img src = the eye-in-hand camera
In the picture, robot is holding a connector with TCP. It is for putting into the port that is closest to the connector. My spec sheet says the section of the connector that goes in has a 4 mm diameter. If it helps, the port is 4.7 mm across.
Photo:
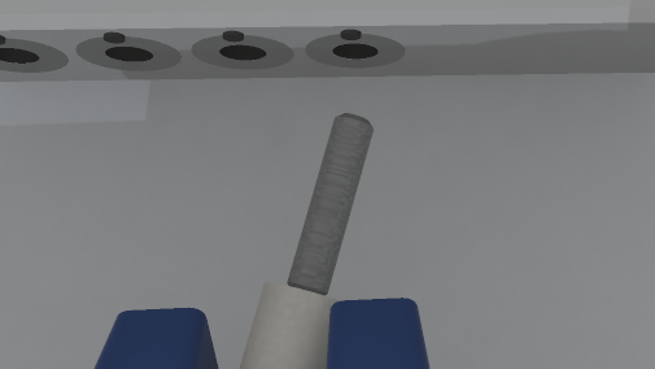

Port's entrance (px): (355, 51)
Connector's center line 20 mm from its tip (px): (299, 314)
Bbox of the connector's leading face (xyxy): [342, 113, 369, 123]
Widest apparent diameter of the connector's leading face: 29 px
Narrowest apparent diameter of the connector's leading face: 7 px
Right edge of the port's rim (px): (378, 51)
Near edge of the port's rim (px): (355, 43)
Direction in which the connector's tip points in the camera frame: [0.24, -0.95, 0.18]
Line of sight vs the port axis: 70°
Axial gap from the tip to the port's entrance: 8.1 mm
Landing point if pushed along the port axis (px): (355, 40)
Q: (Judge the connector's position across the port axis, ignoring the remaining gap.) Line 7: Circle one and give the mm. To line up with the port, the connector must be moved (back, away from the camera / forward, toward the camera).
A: Back, away from the camera, 3.2 mm
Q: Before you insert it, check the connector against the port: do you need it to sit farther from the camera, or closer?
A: Farther
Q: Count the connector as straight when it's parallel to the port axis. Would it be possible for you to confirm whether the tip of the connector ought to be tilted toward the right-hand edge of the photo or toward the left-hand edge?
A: It ought to be tilted toward the left-hand edge.
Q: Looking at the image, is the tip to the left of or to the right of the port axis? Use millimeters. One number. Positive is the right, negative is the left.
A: 0.0
